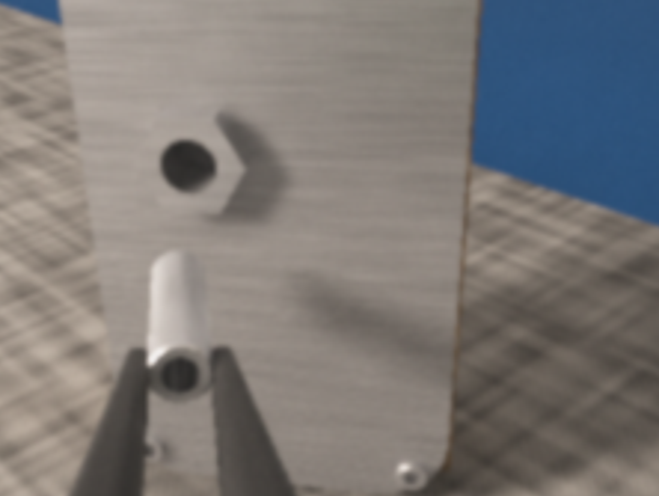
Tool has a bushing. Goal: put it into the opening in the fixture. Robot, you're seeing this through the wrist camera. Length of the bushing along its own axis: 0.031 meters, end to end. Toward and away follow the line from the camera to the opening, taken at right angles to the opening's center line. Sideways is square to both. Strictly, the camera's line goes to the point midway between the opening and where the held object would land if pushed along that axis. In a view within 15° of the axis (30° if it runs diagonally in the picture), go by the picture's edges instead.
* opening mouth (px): (188, 167)
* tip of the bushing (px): (178, 275)
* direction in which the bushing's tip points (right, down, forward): [-0.03, -0.36, 0.93]
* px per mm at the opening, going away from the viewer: 6.2
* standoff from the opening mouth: 8 mm
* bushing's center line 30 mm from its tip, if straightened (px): (113, 401)
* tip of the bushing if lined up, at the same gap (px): (174, 189)
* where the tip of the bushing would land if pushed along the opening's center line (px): (191, 250)
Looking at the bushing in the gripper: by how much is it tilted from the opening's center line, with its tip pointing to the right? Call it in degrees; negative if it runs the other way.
-9
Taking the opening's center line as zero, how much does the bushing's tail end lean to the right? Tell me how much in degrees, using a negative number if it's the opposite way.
9
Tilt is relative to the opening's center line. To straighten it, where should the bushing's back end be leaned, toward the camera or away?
It should be leaned away from the camera.
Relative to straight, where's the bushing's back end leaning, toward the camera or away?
It's leaning toward the camera.
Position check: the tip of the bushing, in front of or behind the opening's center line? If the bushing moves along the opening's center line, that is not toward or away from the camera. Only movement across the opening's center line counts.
behind
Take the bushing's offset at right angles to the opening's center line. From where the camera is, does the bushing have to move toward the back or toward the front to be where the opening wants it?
front
